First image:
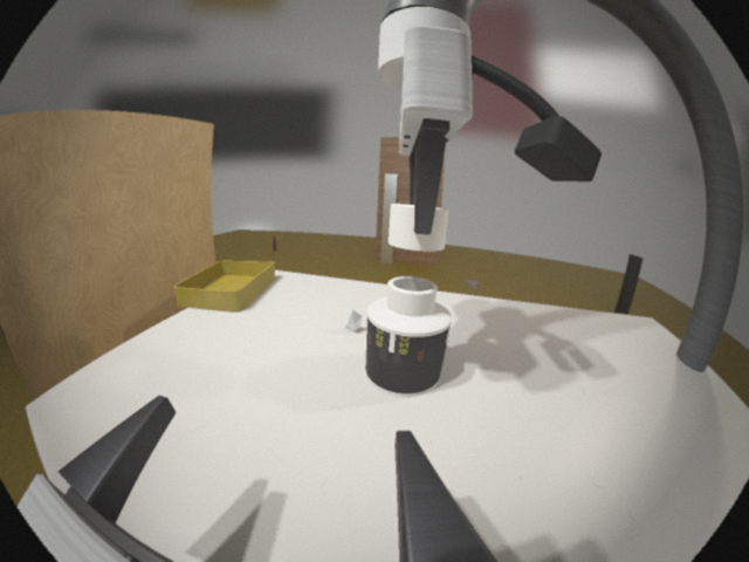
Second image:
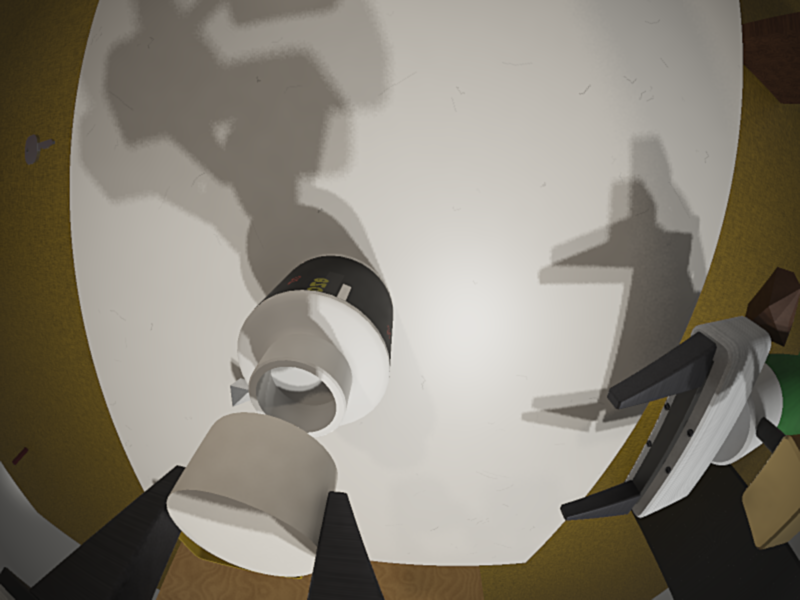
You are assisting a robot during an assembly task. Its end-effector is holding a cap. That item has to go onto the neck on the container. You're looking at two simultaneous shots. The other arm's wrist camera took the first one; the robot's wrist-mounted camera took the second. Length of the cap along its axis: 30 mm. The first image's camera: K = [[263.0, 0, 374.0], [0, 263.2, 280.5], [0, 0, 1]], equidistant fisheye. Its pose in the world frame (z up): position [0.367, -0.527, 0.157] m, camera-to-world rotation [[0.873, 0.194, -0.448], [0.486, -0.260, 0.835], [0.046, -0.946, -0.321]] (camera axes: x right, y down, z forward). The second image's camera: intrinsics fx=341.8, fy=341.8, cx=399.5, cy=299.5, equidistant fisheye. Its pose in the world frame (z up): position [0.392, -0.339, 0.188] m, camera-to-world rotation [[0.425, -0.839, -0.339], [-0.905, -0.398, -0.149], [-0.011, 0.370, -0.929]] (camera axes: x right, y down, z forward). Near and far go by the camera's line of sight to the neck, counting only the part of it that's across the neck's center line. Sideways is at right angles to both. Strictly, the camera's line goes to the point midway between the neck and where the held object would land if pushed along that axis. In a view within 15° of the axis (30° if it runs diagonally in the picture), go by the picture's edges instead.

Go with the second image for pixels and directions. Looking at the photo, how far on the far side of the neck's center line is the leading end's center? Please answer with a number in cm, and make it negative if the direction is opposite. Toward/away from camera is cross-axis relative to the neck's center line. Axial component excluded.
-0.01

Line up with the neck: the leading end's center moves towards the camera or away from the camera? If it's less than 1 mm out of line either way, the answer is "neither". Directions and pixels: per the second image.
neither

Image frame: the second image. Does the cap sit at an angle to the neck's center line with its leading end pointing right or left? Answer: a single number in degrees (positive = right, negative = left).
0

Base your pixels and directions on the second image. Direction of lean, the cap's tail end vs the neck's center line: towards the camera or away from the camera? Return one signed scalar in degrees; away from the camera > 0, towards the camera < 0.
0
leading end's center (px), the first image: (416, 244)
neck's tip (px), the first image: (412, 284)
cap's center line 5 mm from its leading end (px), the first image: (417, 238)
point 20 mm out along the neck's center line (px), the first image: (415, 260)
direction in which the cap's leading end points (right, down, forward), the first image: [-0.05, 0.95, 0.32]
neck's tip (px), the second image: (295, 402)
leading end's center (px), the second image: (270, 463)
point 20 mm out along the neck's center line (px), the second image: (280, 437)
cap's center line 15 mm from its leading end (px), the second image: (256, 500)
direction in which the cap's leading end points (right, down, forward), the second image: [0.01, -0.36, 0.93]
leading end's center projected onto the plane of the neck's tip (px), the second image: (295, 402)
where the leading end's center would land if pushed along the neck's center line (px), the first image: (412, 284)

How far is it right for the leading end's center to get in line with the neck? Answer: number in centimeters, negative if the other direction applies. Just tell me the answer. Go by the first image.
-0.01
